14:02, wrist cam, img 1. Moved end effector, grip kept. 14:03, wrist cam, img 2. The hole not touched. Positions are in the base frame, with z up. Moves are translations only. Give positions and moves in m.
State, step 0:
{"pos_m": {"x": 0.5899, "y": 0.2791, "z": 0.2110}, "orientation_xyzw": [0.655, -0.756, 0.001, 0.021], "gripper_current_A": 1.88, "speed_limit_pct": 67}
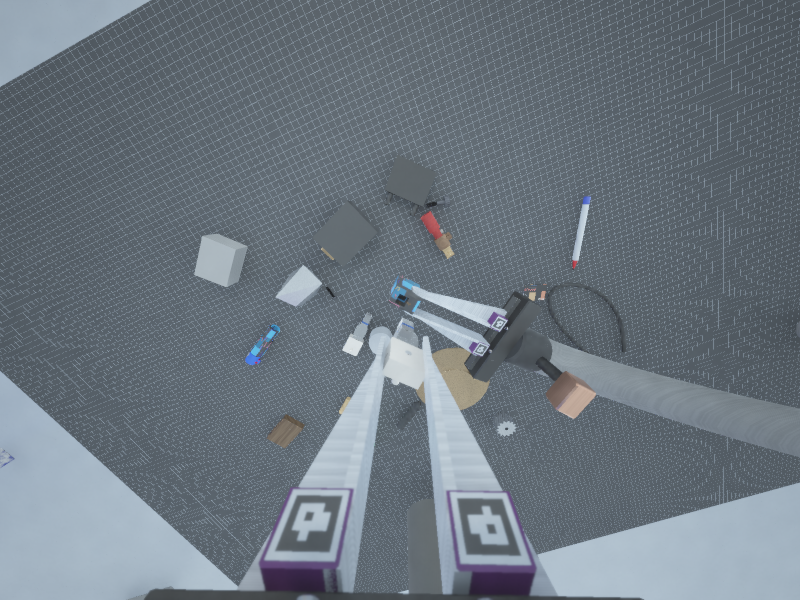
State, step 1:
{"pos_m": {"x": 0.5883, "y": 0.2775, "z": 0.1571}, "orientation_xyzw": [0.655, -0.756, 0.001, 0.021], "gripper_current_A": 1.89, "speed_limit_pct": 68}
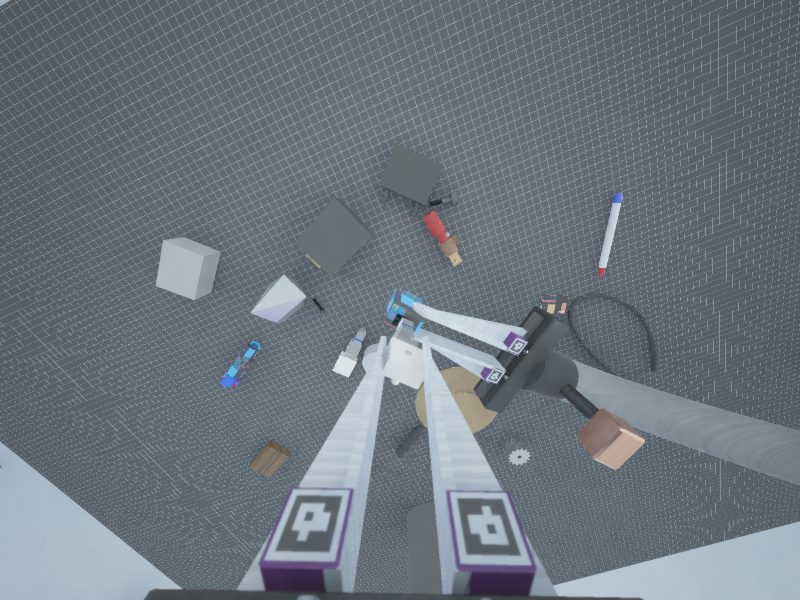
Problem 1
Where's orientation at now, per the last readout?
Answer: [0.655, -0.756, 0.001, 0.021]
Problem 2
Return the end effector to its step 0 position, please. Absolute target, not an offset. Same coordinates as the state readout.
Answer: {"x": 0.5899, "y": 0.2791, "z": 0.2110}
